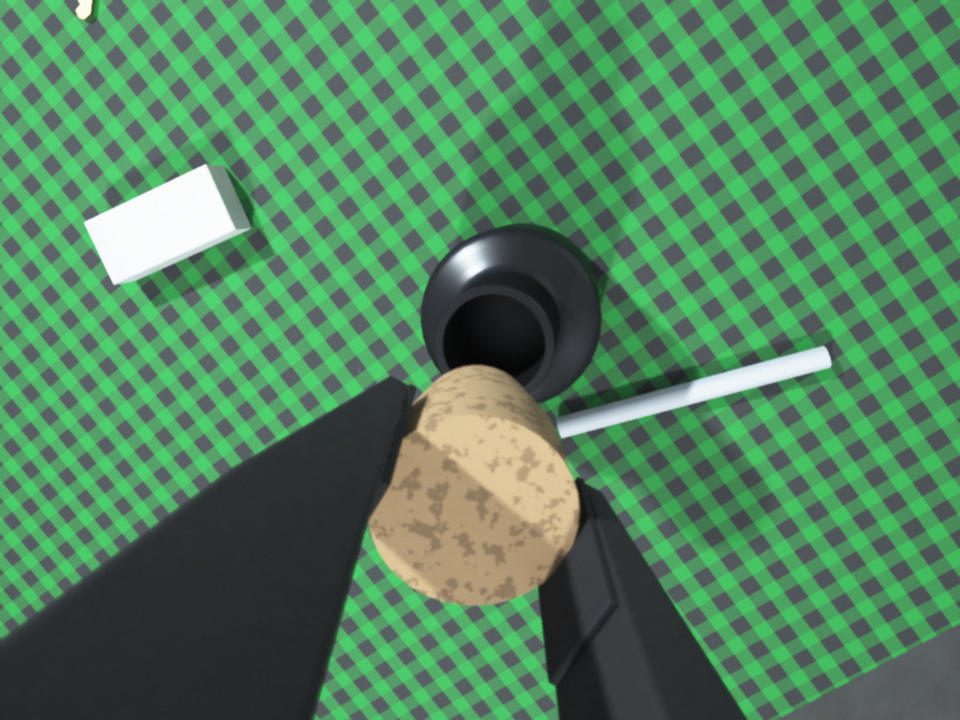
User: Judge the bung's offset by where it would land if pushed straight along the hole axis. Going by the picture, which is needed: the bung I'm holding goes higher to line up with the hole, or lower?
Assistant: higher

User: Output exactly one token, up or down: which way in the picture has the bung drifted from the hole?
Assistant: down

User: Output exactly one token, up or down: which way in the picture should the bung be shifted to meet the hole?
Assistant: up

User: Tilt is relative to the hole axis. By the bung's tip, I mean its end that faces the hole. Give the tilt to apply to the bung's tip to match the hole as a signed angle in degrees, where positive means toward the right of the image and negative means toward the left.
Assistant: +7°

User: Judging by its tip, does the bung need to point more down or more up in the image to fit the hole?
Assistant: down

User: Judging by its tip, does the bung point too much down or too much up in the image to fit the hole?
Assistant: up

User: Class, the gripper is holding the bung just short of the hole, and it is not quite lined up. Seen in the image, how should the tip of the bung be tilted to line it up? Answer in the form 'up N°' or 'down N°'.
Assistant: down 5°

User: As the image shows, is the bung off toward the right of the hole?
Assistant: Yes

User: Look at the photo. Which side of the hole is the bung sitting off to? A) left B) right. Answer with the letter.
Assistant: B

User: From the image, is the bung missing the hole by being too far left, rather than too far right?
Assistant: No
